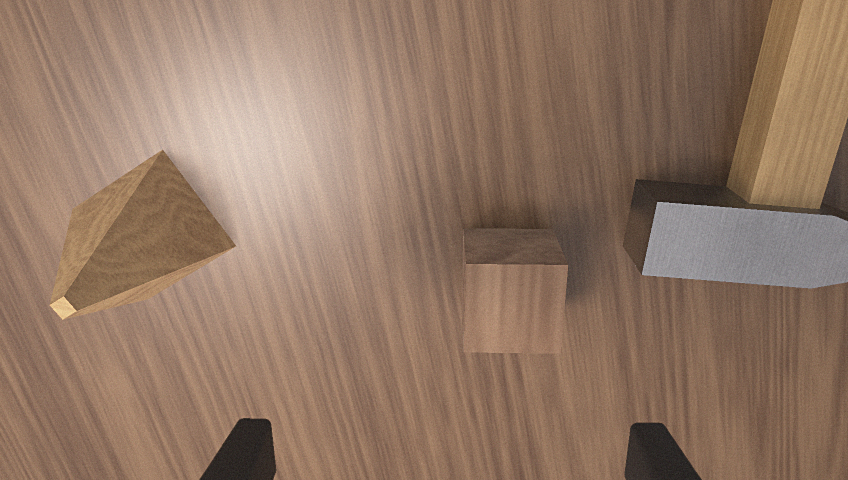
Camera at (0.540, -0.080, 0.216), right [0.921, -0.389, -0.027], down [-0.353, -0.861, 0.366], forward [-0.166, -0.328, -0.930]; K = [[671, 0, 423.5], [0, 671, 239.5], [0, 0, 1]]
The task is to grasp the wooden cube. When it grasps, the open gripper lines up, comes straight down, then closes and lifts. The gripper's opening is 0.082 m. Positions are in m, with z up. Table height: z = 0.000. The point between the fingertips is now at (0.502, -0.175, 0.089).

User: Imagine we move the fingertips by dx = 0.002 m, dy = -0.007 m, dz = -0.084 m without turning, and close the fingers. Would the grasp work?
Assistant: Yes.

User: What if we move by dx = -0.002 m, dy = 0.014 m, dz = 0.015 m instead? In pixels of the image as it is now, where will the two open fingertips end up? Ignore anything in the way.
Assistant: (217, 444) and (617, 449)

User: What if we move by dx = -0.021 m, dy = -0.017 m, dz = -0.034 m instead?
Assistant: (265, 436) and (544, 439)

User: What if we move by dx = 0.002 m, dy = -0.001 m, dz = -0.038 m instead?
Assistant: (310, 360) and (598, 362)

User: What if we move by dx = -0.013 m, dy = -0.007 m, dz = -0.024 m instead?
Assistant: (263, 422) and (563, 426)

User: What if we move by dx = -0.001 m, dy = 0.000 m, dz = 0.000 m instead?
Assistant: (270, 448) and (623, 452)
